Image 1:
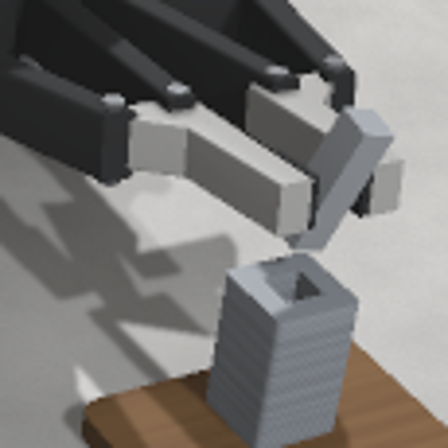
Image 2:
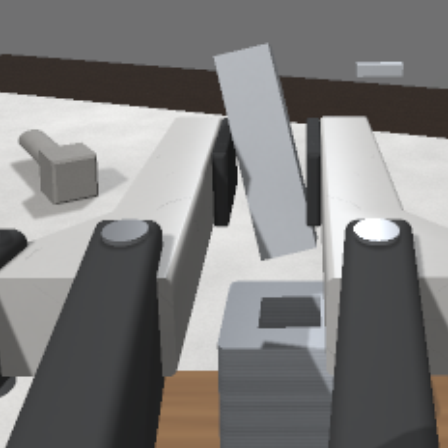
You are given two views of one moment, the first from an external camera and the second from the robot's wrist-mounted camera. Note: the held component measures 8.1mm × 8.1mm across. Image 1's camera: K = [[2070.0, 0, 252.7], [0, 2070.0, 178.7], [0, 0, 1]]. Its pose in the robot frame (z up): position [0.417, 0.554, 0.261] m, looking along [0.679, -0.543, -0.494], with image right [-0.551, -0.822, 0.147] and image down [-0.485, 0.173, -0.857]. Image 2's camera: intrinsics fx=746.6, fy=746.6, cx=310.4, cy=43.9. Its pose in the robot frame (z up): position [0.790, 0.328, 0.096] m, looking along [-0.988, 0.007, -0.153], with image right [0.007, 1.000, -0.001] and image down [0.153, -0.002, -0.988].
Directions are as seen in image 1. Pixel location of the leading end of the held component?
x=297, y=237
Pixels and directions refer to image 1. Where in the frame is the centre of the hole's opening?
x=293, y=286
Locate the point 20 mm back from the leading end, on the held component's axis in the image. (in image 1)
x=344, y=161
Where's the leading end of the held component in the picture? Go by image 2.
x=290, y=248
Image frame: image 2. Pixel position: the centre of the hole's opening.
x=290, y=311
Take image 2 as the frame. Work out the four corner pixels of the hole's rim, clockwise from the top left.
x=261, y=296, x=320, y=296, x=321, y=327, x=258, y=327
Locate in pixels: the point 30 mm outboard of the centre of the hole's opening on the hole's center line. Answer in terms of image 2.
x=289, y=120
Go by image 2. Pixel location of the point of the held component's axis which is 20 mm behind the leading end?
x=259, y=116
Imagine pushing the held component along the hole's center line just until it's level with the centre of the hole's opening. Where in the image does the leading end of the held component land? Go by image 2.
x=290, y=316
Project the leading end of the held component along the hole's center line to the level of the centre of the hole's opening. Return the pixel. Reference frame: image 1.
x=288, y=282
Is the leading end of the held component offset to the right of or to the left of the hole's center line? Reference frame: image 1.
Left
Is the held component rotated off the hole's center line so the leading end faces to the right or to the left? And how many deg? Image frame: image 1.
18.5° left
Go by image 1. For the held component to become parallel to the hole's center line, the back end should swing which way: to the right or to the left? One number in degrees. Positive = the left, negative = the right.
+18.5
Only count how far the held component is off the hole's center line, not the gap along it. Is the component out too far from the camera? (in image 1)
Yes
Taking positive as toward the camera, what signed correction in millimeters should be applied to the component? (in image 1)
+1.1 mm
